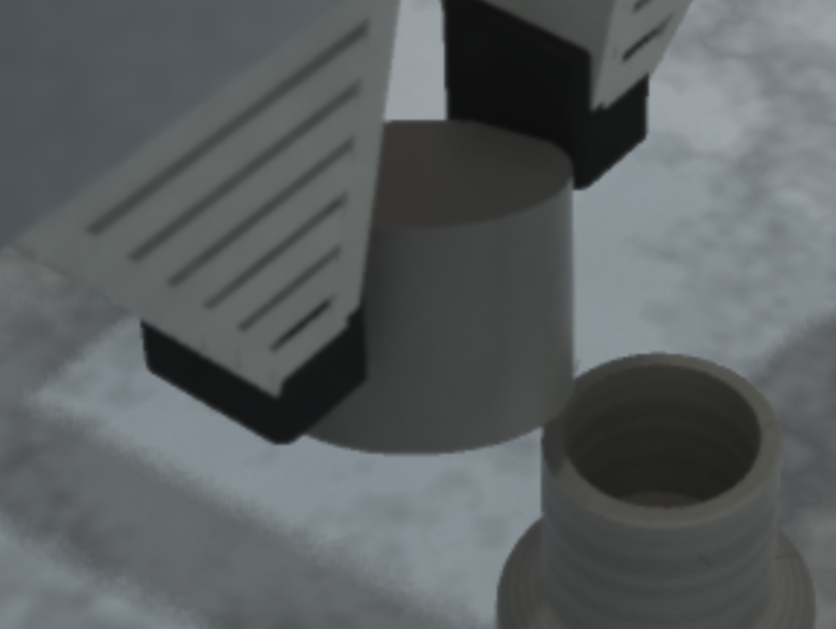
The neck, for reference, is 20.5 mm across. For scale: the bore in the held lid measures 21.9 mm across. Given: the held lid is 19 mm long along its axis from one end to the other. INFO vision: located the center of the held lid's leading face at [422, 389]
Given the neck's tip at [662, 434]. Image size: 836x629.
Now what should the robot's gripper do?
Tilt the held lid's upper end 21° nearer to the camera, pivoting on its leading end. Move the held lid 20.1 mm to the right and 0.8 mm further from the camera. Then guide it straight on.
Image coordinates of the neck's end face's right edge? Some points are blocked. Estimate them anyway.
[777, 433]
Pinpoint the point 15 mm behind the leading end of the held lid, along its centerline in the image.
[418, 220]
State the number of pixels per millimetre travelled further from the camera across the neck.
8.6
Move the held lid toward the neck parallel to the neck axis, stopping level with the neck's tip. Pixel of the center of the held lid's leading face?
[424, 444]
